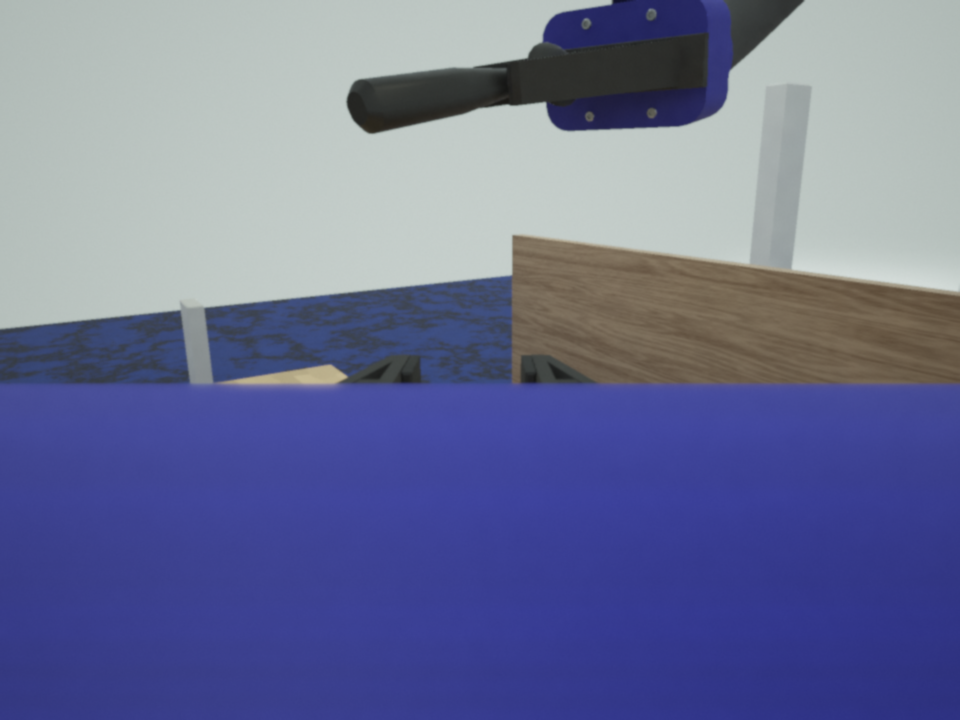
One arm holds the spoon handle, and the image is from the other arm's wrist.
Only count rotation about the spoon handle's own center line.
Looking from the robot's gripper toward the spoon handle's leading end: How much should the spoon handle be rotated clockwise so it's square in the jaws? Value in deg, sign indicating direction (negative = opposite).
-20.0

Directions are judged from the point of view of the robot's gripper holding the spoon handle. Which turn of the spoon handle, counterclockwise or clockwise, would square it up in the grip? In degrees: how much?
Counterclockwise, 20.0°

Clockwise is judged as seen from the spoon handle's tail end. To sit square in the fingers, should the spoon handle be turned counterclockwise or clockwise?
Counterclockwise

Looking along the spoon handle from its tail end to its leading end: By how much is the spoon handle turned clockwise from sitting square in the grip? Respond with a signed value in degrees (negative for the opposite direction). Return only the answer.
20.0
